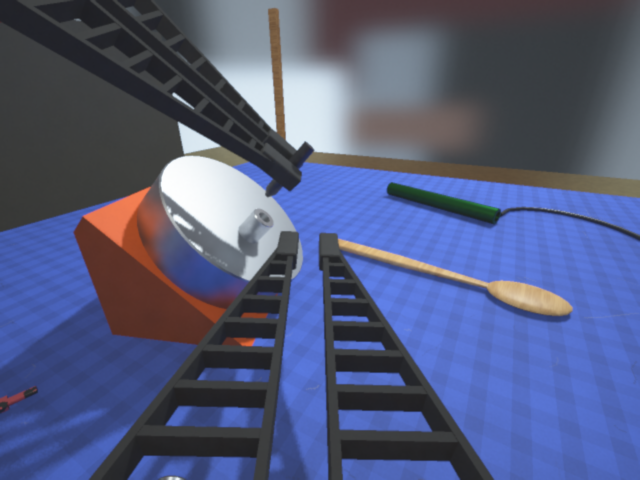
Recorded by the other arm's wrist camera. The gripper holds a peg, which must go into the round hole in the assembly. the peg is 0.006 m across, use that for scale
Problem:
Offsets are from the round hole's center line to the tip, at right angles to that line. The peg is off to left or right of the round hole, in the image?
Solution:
Left

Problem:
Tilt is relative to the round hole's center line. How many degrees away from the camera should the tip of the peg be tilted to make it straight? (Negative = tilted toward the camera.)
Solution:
6°

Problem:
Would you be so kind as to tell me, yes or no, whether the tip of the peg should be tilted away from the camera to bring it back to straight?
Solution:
Yes
